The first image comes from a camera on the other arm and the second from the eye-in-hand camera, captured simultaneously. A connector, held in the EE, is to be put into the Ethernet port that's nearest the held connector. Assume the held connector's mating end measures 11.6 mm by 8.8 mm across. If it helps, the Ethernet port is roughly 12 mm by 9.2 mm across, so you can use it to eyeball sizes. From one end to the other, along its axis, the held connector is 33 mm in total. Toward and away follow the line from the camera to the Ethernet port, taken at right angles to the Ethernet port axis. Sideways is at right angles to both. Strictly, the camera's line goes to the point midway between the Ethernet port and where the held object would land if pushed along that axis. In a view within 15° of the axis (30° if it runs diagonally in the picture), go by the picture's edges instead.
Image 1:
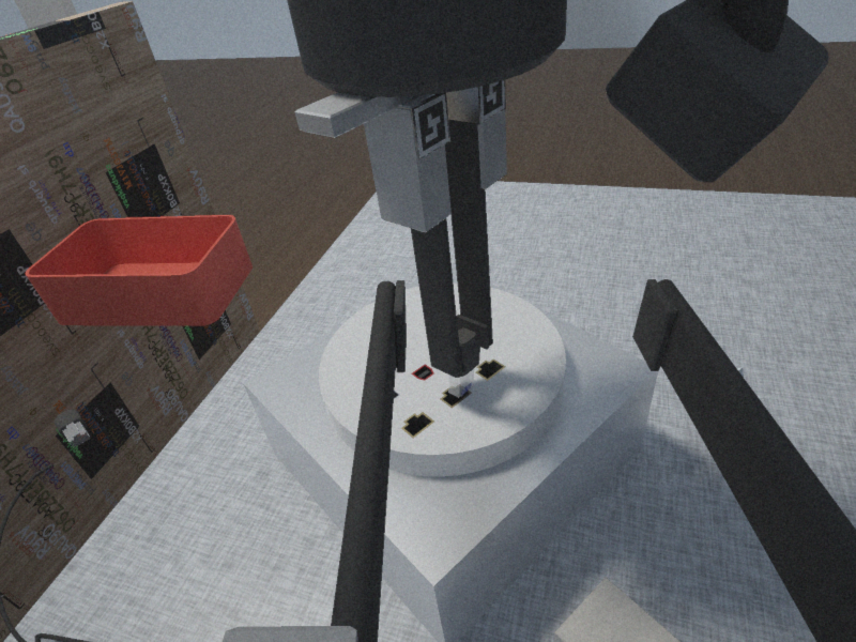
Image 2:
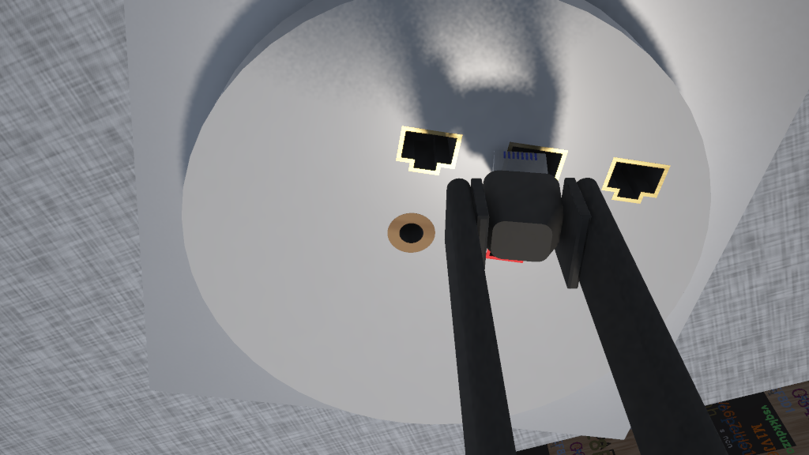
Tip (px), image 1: [460, 389]
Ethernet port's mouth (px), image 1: [455, 396]
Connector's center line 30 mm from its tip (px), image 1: [463, 340]
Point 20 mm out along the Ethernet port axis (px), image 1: [452, 366]
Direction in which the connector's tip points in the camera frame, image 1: [0.00, 0.83, 0.55]
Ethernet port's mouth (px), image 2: [533, 163]
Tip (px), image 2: [518, 164]
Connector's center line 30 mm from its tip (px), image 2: [520, 234]
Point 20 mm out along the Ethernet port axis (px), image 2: [550, 208]
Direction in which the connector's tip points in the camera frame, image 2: [0.13, -0.53, 0.84]
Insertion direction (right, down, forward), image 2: [-0.01, -0.55, 0.83]
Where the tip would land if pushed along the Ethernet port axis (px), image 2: [517, 161]
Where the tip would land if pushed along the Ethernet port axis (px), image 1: [461, 391]

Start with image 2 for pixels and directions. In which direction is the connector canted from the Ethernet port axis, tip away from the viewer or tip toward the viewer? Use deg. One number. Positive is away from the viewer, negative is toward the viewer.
+4

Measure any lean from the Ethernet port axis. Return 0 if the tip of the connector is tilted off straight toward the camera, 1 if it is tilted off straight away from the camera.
1

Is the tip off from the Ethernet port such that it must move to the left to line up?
No

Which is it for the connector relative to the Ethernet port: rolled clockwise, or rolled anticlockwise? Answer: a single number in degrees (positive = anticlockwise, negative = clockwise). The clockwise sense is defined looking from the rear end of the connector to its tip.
+9

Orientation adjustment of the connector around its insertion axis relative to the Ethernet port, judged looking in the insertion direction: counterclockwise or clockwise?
clockwise

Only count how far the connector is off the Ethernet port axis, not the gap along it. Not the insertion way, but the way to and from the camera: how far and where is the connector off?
2 mm too close to the camera

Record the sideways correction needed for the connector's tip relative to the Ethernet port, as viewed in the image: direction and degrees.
Left, 7°

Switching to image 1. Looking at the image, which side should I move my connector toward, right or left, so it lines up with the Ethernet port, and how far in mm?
Left, 3 mm

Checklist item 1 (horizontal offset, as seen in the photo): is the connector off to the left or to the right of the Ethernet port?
Right
